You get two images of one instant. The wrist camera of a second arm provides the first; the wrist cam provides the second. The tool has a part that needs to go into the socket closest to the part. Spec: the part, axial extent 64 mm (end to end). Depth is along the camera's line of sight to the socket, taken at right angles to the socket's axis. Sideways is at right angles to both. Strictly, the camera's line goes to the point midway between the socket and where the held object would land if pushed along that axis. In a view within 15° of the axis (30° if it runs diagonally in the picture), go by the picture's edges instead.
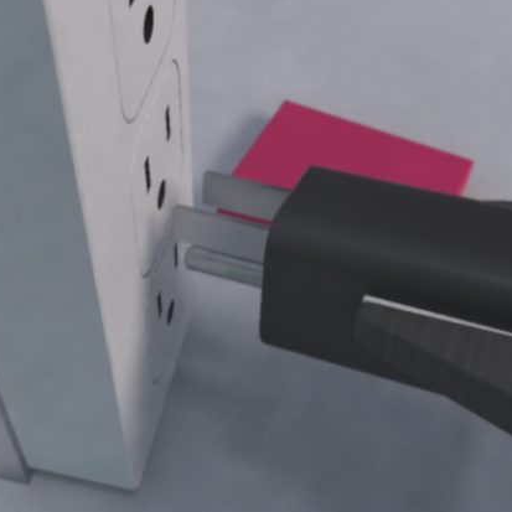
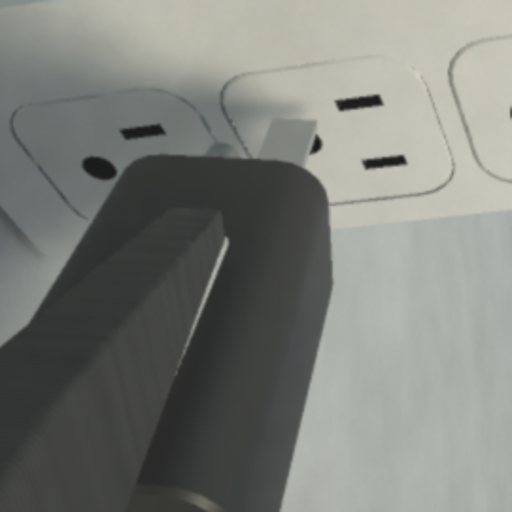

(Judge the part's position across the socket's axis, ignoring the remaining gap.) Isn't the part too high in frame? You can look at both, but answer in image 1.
No
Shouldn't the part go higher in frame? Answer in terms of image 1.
Yes
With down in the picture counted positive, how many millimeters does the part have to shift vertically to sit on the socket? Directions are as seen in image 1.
-9.0 mm
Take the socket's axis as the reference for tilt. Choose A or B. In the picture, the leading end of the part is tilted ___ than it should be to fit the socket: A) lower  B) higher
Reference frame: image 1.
B
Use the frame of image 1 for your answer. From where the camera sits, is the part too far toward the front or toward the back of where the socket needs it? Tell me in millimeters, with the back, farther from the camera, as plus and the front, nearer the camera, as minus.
+5.0 mm
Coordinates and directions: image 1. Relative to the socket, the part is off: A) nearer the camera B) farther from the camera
B
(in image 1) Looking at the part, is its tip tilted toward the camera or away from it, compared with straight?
away
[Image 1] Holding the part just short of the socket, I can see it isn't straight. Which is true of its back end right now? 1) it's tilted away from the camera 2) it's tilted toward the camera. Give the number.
2
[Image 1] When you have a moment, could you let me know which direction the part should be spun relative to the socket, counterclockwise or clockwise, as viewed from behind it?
Counterclockwise
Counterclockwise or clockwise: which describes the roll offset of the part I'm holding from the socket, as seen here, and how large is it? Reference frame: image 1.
Clockwise, 15°.
